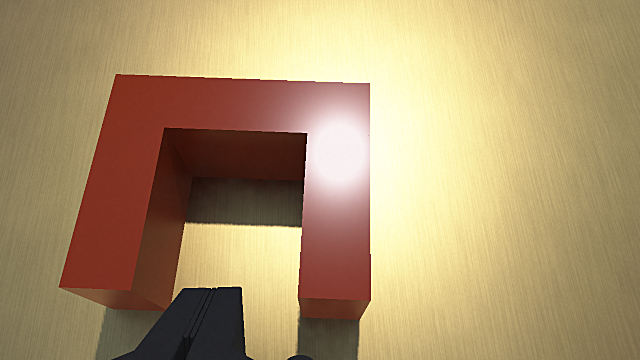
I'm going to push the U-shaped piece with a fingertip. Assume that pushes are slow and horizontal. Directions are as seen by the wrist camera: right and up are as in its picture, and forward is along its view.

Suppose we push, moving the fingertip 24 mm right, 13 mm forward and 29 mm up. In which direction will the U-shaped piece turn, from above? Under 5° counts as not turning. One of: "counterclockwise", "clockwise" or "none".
counterclockwise

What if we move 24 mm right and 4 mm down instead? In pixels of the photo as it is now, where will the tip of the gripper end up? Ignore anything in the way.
(318, 351)

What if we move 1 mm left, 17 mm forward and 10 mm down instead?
(225, 348)

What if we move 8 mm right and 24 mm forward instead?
(260, 306)
